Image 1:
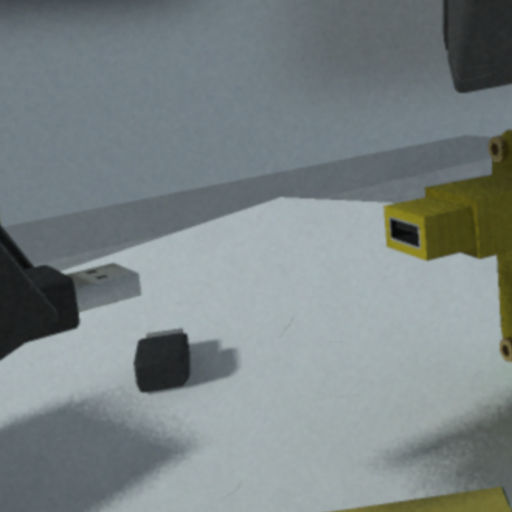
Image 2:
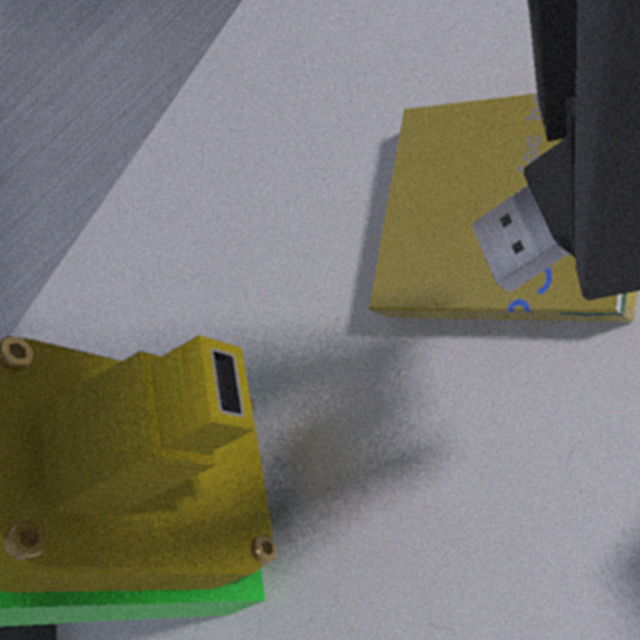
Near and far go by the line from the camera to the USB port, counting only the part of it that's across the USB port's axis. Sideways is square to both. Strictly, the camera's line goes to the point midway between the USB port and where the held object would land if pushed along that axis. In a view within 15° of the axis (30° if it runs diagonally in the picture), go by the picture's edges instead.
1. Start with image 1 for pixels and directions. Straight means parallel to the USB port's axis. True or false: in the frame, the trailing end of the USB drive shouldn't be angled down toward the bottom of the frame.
True
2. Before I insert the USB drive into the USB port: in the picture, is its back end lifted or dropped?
Dropped
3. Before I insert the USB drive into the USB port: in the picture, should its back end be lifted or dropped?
Lifted
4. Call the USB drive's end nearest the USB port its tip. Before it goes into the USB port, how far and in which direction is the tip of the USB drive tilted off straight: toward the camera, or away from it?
7° away from the camera
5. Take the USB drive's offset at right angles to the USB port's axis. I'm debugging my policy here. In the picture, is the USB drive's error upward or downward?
Upward
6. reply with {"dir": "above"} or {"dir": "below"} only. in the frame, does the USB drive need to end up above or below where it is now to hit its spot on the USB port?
{"dir": "below"}
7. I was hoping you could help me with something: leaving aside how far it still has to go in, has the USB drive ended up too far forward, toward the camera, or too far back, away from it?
back
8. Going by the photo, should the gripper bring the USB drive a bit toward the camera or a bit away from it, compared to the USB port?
A bit toward the camera, 3 mm.
